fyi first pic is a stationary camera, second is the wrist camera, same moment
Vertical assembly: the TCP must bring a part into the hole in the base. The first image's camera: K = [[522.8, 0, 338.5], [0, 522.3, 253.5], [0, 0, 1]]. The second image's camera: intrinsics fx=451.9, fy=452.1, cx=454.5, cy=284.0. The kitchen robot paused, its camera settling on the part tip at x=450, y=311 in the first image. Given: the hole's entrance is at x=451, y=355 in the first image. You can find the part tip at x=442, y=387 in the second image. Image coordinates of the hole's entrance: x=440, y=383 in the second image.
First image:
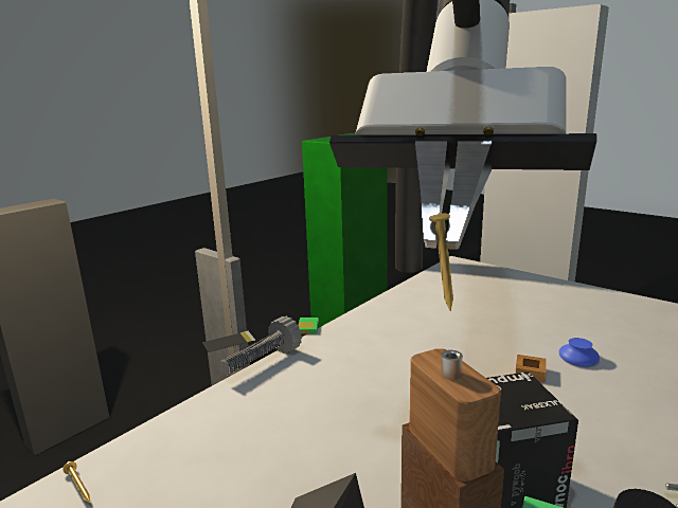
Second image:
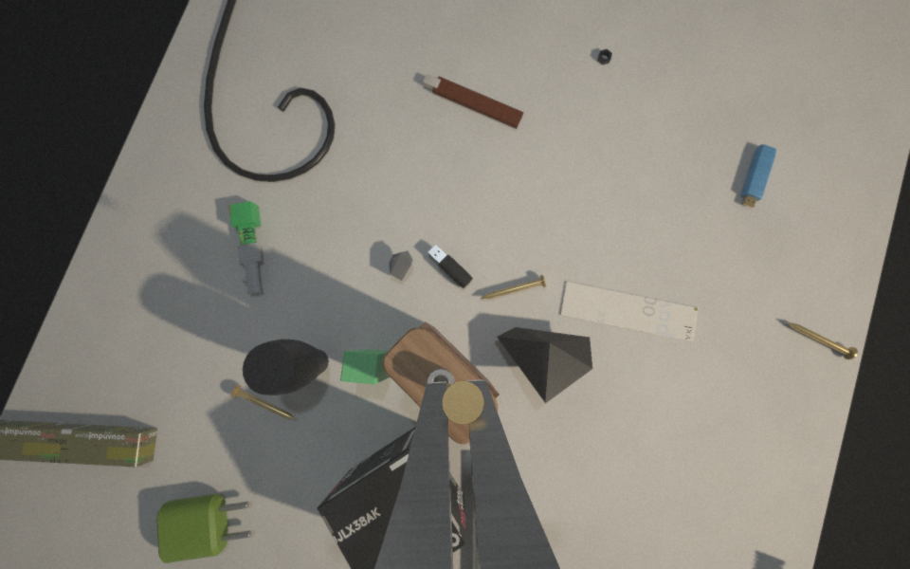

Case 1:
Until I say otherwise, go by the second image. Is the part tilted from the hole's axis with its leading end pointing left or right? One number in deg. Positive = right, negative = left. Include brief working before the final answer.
Leading end at x=442, y=387
30 mm back along its center line: x=453, y=395
If it were straight, that would be at x=438, y=398
The difference has a component of 14.8 px right
At about 3.58 px/mm, that's 14.8 / 3.58 = 4.1 mm
Its tail end leans asin(4.1 / 30) = 8° that way, so its leading end points left
Answer: -8
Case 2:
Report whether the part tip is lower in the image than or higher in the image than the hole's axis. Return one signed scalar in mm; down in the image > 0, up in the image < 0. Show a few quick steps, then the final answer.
Leading end at x=442, y=387, hole at x=440, y=383
Gap along the axis ≈ 24.7 mm
Pushed straight in, it lands at x=444, y=381
Its miss has a component of 1.8 px up in the image
Scale that way ≈ 2.56 px/mm
Offset = 1.8 / 2.56 = 0.7 mm
Answer: -0.7
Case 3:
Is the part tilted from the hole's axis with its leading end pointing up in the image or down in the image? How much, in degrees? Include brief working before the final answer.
Leading end at x=442, y=387
30 mm back along its center line: x=453, y=395
If it were straight, that would be at x=438, y=398
The difference has a component of 2.9 px up in the image
At about 3.67 px/mm, that's 2.9 / 3.67 = 0.8 mm
Its tail end leans asin(0.8 / 30) = 2° that way, so its leading end points down in the image
Answer: down, 2°
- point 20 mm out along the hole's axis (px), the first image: x=453, y=319
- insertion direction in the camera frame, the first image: [0.03, 0.95, 0.32]
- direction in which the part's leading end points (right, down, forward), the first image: [0.17, 0.94, 0.29]
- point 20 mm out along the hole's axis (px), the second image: x=438, y=388
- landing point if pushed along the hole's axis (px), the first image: x=448, y=355
